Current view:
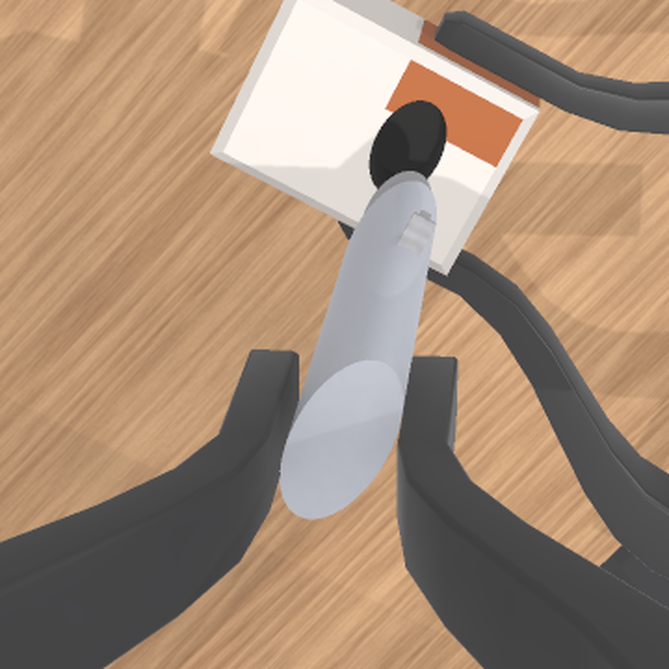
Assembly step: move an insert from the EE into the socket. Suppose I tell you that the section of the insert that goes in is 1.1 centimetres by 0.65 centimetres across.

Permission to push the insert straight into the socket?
Yes. It's lined up and straight, so push it straight in.
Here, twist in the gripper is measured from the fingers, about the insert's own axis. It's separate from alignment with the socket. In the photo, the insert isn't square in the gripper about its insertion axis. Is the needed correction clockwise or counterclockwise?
Counterclockwise
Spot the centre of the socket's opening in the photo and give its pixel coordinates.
[407, 149]
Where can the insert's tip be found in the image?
[396, 215]
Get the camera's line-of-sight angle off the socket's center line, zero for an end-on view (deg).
16.6
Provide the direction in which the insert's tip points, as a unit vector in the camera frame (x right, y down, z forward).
[0.06, -0.42, 0.90]
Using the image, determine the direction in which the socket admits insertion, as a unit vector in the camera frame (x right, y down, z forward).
[0.05, -0.42, 0.90]
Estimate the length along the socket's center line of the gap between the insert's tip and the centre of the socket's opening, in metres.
0.0244
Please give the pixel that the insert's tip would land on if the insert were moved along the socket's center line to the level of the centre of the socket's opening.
[411, 150]
